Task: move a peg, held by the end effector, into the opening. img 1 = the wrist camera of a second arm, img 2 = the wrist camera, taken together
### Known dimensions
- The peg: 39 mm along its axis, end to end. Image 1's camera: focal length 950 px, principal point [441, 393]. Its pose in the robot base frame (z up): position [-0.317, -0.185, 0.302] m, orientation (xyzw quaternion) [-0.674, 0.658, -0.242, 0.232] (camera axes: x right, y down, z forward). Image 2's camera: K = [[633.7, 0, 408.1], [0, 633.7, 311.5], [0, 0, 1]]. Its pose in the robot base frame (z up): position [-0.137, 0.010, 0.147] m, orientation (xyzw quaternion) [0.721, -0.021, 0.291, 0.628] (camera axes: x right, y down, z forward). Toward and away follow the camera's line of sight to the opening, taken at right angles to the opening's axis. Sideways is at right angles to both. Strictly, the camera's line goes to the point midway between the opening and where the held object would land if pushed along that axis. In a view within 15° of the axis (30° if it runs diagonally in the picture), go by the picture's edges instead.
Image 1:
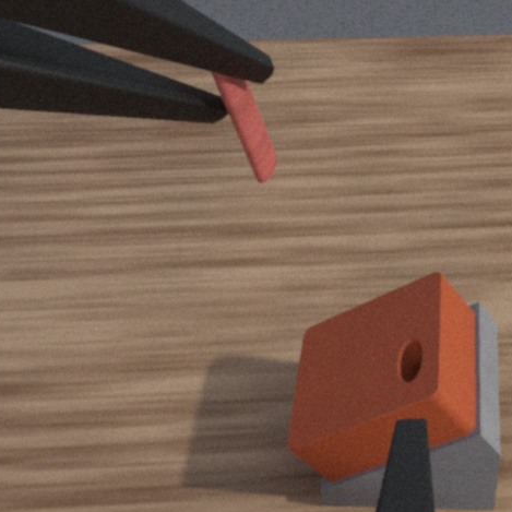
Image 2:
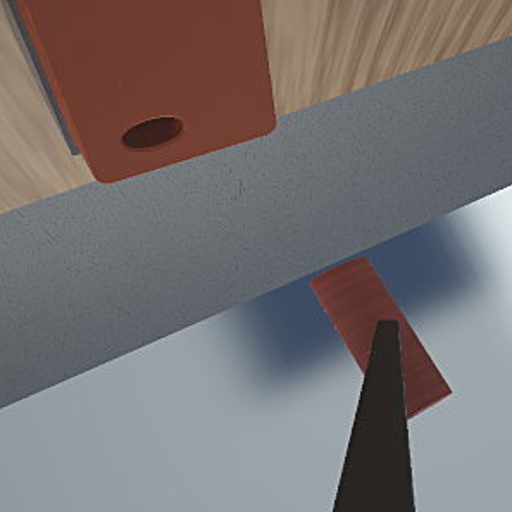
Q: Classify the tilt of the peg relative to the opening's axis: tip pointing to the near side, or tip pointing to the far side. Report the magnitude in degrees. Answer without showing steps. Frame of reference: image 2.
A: 19° to the near side

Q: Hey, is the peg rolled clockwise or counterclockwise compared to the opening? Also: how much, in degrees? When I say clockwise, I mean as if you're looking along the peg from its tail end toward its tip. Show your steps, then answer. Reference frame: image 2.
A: Across its tip, its midline runs from [310, 283] to [366, 258]
Matched to the opening, that would run from [310, 283] to [366, 258]
So it's rolled about 0°
=> 0°

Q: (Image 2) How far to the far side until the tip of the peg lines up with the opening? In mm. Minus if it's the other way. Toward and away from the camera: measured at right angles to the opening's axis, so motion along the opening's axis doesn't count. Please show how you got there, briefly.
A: Image 2: tip at [338, 270], opening at [154, 134]
Image 1: tip at [266, 166], opening at [410, 360]
Let g be the gap along the axis, d the offset away from image 2's camera, and s the offset to the right in image 2
s ≈ 16.6 mm
In image 2 it looks 46.2 mm out along the axis: 0.54 g + 0.84 d - 0.06 s = 46.2
In image 1 it looks 71.0 mm out along the axis: 0.79 g - 0.13 d + 0.6 s = 71.0
Solving: g = 78.2 mm, d = 5.9 mm
=> -5.9
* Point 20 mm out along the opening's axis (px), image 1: [376, 325]
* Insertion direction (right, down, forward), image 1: [0.53, 0.54, 0.65]
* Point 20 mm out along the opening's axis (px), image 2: [179, 169]
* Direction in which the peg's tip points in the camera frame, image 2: [-0.52, -0.82, 0.23]
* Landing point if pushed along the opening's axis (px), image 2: [210, 115]
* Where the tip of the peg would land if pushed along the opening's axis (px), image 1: [410, 322]

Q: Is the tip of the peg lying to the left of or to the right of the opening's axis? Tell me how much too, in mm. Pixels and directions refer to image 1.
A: 8.9 mm right

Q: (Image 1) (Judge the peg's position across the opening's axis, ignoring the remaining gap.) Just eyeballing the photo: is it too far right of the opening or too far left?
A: It's too far right.

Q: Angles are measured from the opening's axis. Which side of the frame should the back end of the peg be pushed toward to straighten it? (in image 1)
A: Left

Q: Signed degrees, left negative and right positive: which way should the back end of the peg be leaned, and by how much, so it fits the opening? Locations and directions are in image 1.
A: -18°
